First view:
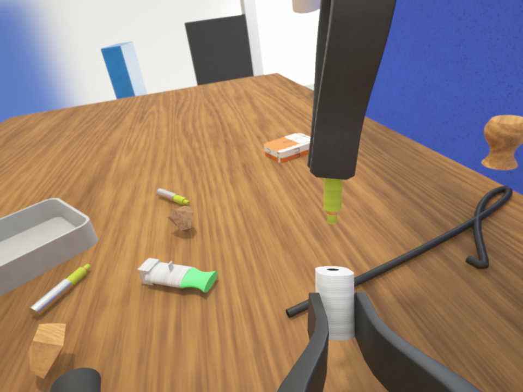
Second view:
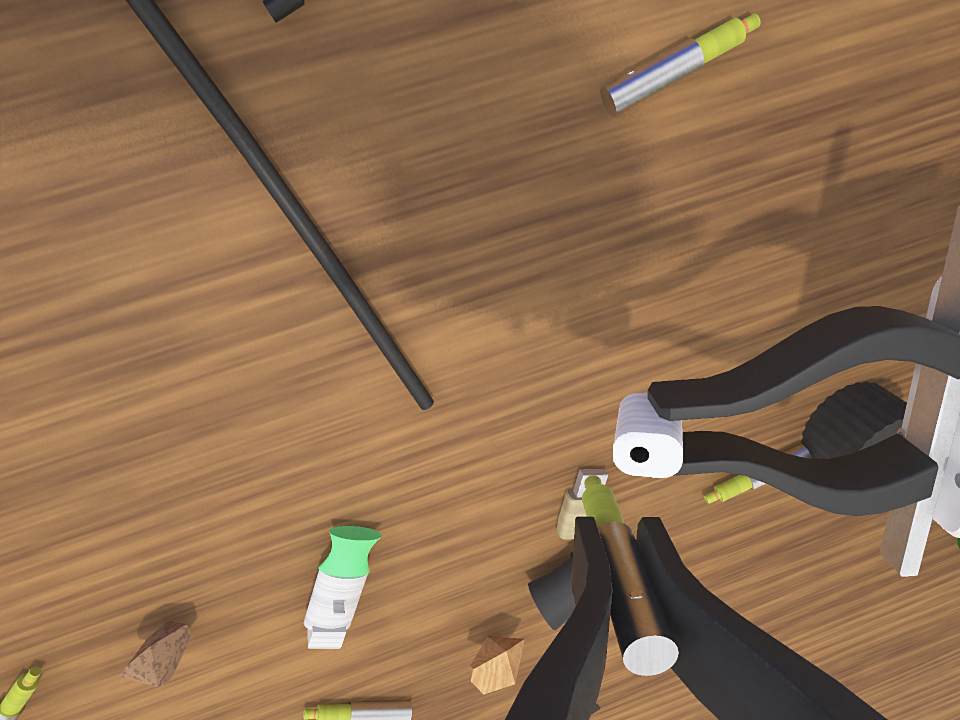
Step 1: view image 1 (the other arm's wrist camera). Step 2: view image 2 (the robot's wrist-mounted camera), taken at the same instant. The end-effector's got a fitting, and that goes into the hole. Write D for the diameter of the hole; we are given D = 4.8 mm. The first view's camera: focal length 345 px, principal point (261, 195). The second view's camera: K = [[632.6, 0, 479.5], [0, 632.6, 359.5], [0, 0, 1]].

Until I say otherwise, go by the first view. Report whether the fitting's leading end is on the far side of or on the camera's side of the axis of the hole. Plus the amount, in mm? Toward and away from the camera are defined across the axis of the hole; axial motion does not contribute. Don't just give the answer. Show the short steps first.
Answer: The first view: tip at (332, 222), hole at (332, 269)
The second view: tip at (592, 482), hole at (639, 454)
Let g be the gap along the axis, d the offset away from the first view's camera, and s the offset to the right in the first view
s ≈ 0.0 mm
In the first view it looks 20.3 mm out along the axis: 0.98 g + 0.18 d = 20.3
In the second view it looks -10.8 mm across the axis (right is positive): -0.98 d + 0.18 s = -10.8
Solving: g = 18.7 mm, d = 11.0 mm
Answer: 11.0 mm to the far side
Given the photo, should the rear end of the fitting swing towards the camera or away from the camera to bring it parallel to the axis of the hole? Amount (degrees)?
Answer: 17° away
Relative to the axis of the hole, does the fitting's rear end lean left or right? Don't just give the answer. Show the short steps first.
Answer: Tip at (332, 222)
10 mm back along its center line: (332, 200)
If it were straight, that would be at (331, 199)
The difference has a component of 0.9 px right
At about 2.34 px/mm, that's 0.9 / 2.34 = 0.4 mm
Its rear end leans asin(0.4 / 10) = 2° that way, so its tip points left
Answer: right
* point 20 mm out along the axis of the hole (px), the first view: (332, 220)
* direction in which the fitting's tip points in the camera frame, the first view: [0.03, 0.96, 0.27]
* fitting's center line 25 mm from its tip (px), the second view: (615, 550)
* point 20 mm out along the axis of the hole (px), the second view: (636, 497)
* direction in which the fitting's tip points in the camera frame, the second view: [-0.03, -0.41, 0.91]
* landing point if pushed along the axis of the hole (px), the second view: (599, 444)
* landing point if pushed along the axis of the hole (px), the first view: (332, 264)
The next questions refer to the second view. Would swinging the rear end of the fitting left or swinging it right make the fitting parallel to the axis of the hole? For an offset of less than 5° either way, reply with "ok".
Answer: left
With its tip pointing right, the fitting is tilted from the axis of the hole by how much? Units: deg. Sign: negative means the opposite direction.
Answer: -17
